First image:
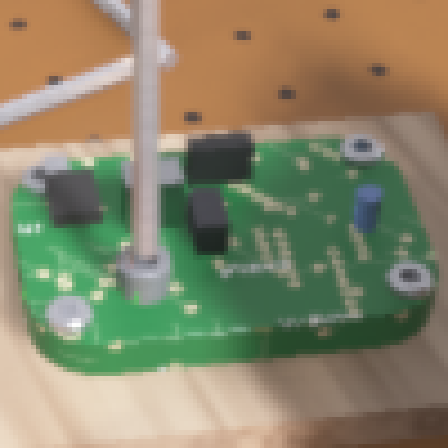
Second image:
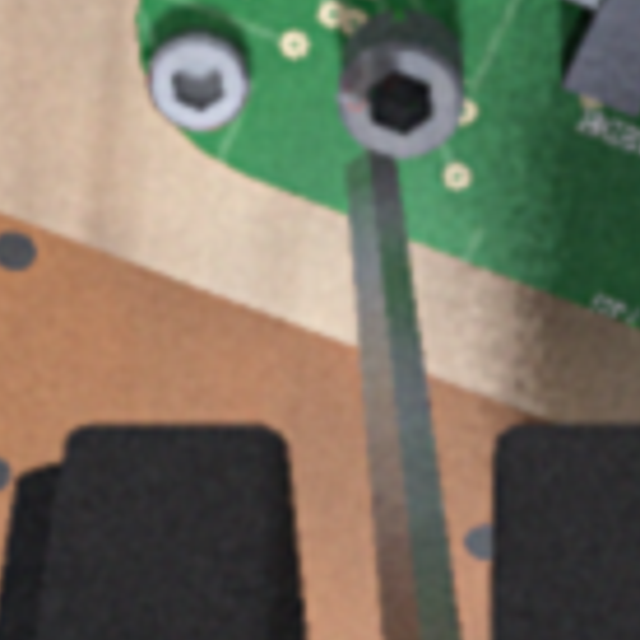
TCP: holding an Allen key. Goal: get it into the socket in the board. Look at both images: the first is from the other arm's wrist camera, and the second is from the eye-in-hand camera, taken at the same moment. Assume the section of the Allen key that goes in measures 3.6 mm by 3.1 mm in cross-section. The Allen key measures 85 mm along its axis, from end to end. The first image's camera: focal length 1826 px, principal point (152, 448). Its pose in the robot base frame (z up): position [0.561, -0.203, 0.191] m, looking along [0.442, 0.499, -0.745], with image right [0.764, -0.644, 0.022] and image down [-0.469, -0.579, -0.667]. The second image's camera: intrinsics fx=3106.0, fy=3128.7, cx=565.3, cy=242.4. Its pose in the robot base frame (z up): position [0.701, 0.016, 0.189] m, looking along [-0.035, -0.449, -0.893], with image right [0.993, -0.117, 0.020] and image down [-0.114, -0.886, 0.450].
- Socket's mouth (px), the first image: (143, 257)
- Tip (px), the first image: (146, 252)
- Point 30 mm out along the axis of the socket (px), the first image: (148, 82)
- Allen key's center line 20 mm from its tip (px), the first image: (145, 122)
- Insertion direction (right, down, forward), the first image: [-0.02, 0.67, 0.75]
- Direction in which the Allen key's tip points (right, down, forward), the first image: [0.00, 0.78, 0.63]
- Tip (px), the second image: (372, 175)
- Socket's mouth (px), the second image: (400, 103)
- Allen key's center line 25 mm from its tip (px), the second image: (387, 316)
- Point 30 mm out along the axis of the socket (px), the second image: (384, 343)
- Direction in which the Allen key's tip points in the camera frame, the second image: [-0.09, -0.31, 0.95]
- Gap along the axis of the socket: 4.0 mm
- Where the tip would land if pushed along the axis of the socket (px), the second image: (374, 147)
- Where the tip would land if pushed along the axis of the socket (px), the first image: (145, 273)
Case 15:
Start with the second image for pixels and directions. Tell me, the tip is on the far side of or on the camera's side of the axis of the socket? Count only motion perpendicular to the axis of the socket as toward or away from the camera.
Far side
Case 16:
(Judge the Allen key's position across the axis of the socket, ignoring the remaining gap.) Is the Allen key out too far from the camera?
Yes
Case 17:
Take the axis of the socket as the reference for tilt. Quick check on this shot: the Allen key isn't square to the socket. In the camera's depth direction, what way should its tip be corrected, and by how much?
Toward the camera, 9°
